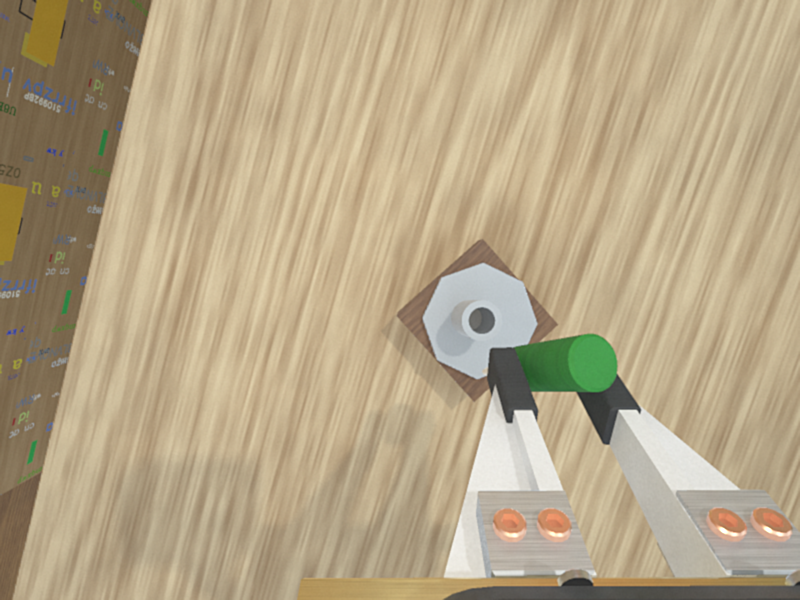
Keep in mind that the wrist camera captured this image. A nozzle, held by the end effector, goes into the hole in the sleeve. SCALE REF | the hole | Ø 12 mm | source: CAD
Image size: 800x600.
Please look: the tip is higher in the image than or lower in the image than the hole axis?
lower

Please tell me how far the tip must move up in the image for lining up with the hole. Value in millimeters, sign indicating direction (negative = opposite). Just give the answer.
18

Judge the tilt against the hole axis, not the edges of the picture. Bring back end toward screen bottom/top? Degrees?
Toward screen bottom, 11°

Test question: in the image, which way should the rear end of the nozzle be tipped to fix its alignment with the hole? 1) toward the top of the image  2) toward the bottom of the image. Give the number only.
2

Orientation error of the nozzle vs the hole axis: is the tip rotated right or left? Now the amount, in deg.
left, 13°

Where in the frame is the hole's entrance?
(481, 320)

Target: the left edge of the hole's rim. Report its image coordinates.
(468, 320)

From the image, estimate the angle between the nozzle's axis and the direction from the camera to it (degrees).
27°

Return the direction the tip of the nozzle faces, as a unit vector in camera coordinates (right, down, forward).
[-0.28, 0.18, 0.94]

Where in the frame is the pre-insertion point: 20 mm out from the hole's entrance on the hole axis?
(493, 322)

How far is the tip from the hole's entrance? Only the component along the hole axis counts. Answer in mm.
Hard to tell when looking along the axis: roughly 27 to 49 mm. A side view would settle it.

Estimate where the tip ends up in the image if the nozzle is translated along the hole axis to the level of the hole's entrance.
(468, 360)
